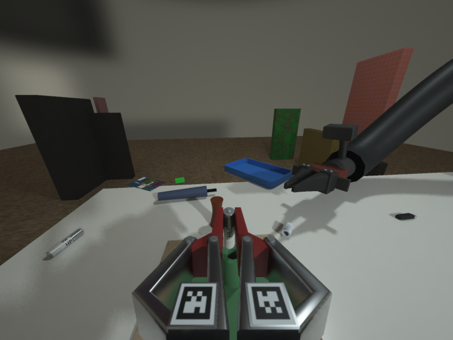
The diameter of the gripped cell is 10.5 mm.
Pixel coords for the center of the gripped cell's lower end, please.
[229, 244]
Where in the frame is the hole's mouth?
[232, 253]
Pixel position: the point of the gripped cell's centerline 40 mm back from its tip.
[229, 214]
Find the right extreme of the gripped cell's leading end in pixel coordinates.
[234, 244]
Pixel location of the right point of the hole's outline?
[239, 253]
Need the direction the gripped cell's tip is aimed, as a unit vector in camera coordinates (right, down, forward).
[0.01, 0.88, 0.47]
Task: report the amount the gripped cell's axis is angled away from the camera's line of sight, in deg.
37°
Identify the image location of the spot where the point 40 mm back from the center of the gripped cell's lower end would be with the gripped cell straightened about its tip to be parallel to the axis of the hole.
[229, 210]
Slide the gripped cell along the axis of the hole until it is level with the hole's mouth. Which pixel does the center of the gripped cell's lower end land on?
[229, 253]
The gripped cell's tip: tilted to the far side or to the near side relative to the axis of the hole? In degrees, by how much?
Far side, 7°
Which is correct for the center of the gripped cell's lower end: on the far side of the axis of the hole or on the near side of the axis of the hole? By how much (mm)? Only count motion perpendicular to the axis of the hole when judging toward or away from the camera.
Near side, 0.5 mm
